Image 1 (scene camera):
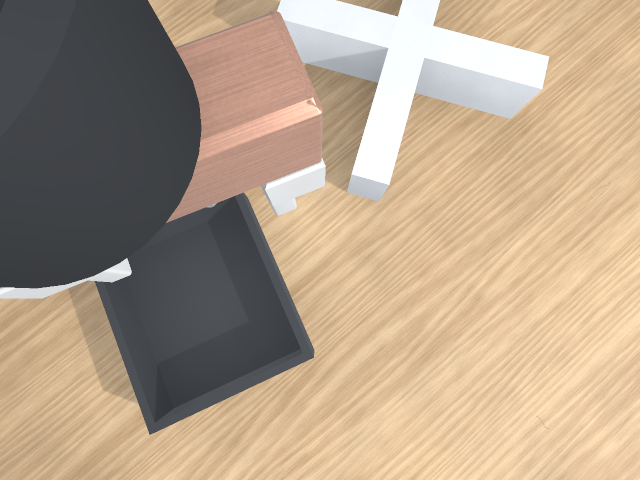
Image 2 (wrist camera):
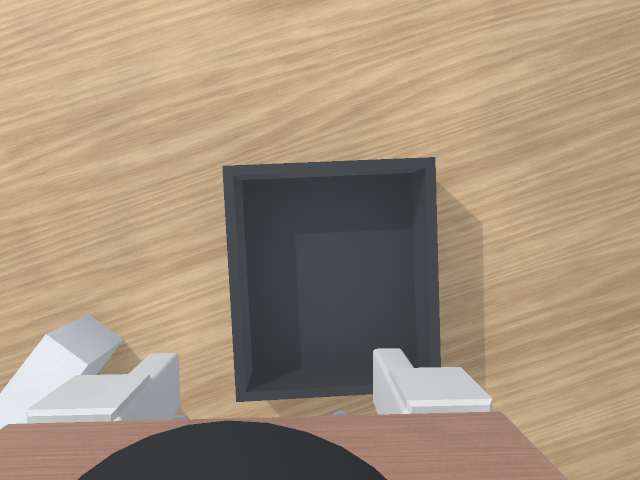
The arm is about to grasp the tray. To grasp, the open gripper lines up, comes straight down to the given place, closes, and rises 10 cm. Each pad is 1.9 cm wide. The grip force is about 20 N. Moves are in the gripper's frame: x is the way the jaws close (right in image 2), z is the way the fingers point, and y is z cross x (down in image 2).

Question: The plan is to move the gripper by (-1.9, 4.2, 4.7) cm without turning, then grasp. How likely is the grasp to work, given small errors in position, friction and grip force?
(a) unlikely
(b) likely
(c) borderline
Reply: a

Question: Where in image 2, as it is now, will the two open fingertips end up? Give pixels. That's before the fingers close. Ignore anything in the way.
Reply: (171, 433) and (314, 429)

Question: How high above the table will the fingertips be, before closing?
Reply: 1.1 cm

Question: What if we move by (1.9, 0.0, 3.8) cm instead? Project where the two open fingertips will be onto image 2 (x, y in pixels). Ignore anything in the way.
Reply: (252, 343) and (402, 340)

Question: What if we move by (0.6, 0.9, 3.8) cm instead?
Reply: (221, 366) and (372, 362)

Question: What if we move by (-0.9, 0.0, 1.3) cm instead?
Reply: (165, 366) and (342, 362)

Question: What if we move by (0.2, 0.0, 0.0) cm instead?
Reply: (186, 379) and (378, 375)

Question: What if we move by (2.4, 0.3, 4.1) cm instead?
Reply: (266, 347) and (414, 344)

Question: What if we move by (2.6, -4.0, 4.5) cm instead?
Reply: (269, 246) and (416, 244)
